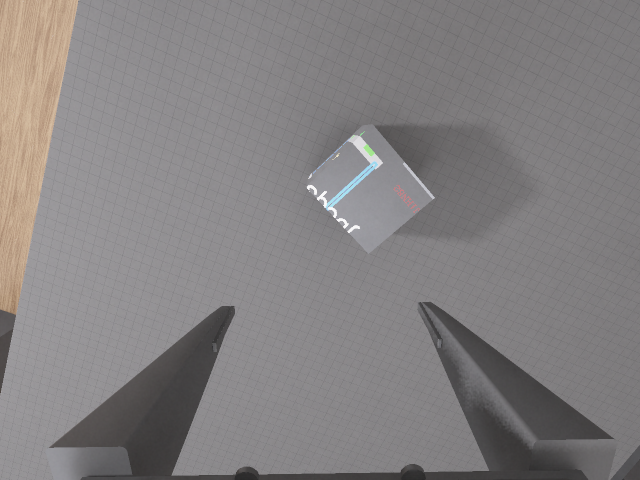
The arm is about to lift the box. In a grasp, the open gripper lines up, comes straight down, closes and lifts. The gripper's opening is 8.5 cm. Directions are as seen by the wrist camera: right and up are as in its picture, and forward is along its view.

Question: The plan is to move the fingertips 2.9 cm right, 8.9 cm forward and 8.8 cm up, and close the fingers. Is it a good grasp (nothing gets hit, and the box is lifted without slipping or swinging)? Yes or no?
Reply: No
